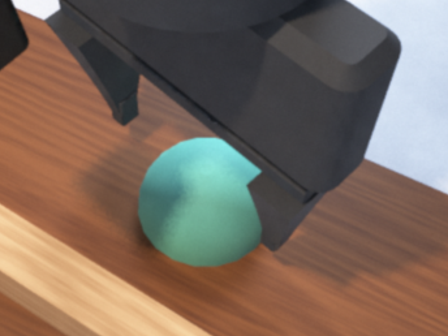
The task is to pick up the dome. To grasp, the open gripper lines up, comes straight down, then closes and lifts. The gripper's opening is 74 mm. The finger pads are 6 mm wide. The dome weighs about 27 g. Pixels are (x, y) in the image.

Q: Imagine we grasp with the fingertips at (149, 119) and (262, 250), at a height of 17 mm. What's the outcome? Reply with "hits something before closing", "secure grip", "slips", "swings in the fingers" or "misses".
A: slips
